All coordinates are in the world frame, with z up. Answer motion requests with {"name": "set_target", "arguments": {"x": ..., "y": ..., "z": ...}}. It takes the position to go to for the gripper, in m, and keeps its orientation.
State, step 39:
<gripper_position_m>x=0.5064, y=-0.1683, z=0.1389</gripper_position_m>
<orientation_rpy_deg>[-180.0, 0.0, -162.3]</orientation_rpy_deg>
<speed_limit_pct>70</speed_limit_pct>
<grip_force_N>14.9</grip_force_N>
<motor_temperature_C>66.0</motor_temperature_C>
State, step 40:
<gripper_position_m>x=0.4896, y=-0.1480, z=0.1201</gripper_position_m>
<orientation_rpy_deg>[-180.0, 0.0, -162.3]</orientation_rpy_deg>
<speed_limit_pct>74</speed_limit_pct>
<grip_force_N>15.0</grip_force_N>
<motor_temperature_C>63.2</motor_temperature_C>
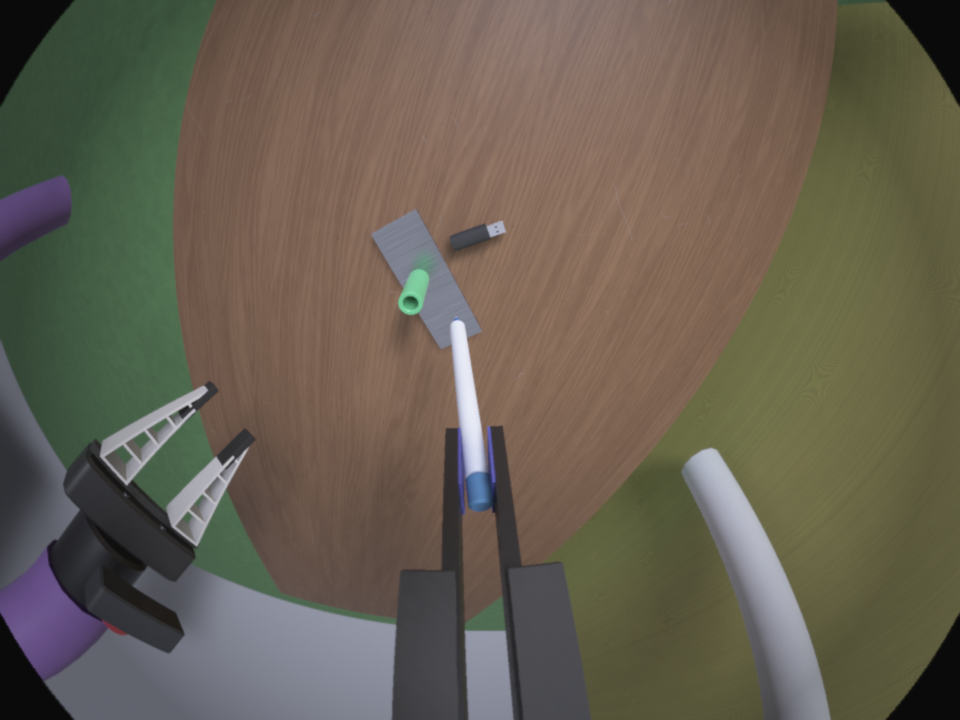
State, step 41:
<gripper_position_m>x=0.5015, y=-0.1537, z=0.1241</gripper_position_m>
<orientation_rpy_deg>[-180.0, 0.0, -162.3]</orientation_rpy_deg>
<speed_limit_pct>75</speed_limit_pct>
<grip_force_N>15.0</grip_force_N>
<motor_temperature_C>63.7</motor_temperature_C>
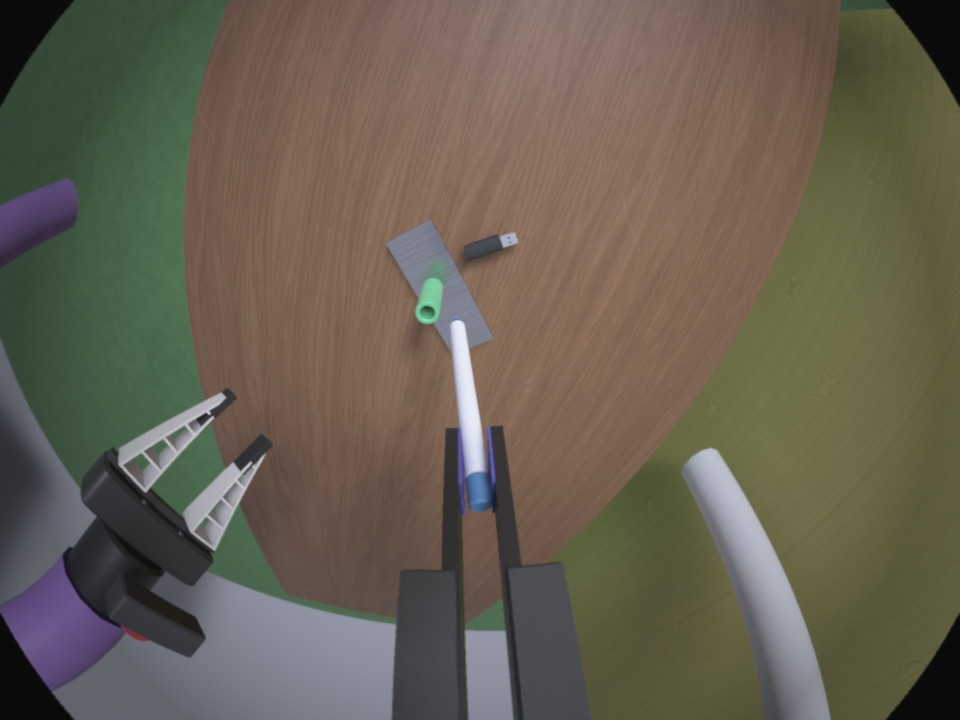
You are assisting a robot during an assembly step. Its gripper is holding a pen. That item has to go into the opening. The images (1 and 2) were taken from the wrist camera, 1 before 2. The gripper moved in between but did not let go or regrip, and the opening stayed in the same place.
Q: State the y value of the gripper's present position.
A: -0.1537
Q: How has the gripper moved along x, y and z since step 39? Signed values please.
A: x=-0.0049, y=0.0146, z=-0.0148
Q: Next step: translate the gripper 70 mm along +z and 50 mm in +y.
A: {"name": "set_target", "arguments": {"x": 0.5015, "y": -0.1037, "z": 0.1941}}
